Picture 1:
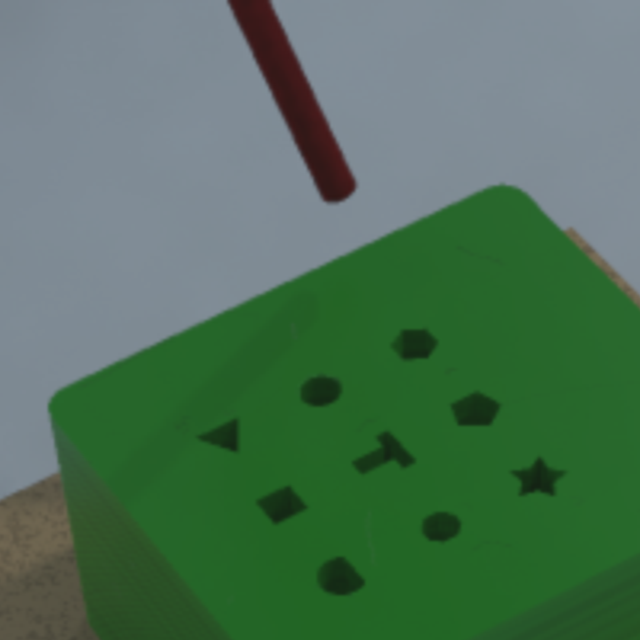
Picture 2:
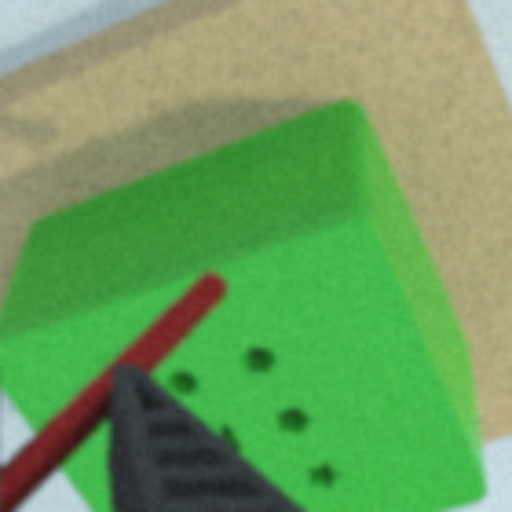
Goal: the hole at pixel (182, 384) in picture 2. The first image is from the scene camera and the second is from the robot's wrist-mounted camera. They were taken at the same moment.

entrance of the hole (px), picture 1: (319, 389)
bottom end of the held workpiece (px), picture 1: (340, 193)
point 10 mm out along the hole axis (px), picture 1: (312, 325)
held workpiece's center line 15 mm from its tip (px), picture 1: (289, 87)
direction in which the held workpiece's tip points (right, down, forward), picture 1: [0.39, 0.70, 0.59]
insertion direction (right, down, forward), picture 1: [0.09, 0.62, 0.78]
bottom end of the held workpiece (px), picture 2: (213, 285)
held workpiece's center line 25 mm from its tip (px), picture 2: (134, 365)
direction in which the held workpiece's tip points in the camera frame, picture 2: [0.52, -0.35, 0.78]
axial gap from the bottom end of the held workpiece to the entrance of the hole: 7.3 mm
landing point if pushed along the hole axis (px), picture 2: (217, 254)
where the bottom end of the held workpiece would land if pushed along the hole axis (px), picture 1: (345, 240)
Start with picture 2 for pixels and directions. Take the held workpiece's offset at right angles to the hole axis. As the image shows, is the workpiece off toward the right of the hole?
Yes
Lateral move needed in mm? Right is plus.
-2.5 mm
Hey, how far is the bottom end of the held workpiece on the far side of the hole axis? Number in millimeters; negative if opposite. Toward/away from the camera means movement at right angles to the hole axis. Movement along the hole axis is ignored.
-24.6
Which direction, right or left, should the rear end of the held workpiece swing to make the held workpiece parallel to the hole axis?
right
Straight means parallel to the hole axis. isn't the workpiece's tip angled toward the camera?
no
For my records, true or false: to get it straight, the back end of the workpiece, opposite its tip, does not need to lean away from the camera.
False
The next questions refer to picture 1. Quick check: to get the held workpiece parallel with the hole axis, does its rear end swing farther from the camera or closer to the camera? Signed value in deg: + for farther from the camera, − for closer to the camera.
-12.3
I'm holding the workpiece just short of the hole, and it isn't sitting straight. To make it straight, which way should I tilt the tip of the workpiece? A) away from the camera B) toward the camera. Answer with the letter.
A
